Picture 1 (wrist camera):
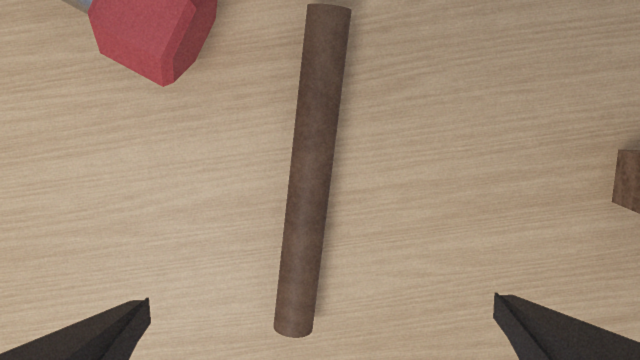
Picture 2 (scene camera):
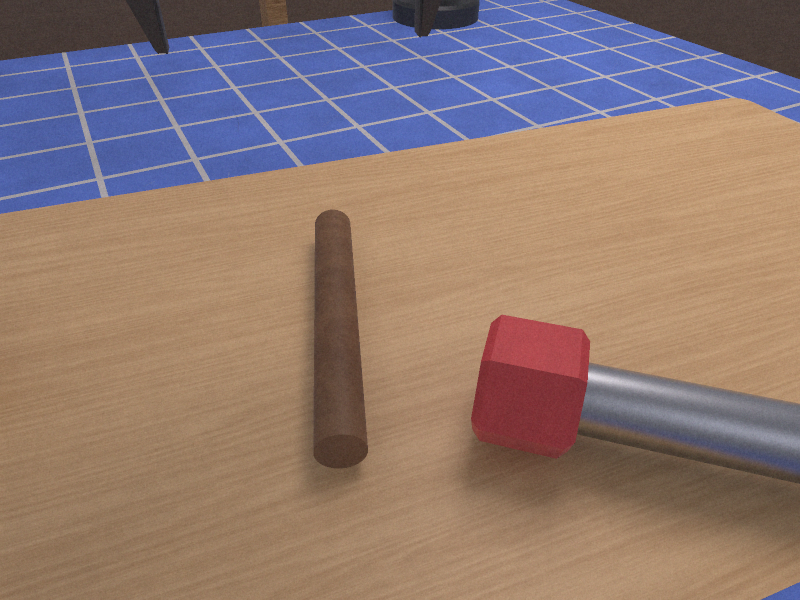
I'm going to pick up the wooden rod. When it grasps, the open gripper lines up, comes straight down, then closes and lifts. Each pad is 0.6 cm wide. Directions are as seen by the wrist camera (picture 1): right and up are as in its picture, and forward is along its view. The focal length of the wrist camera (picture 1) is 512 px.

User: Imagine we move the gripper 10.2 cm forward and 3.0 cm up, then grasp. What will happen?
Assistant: It's held firmly, and lifts cleanly.

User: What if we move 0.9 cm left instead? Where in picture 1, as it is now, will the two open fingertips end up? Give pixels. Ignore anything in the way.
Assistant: (108, 310) and (451, 305)

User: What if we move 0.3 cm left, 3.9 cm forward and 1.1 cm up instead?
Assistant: (184, 241) and (440, 237)

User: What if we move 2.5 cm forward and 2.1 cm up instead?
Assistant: (180, 210) and (462, 206)
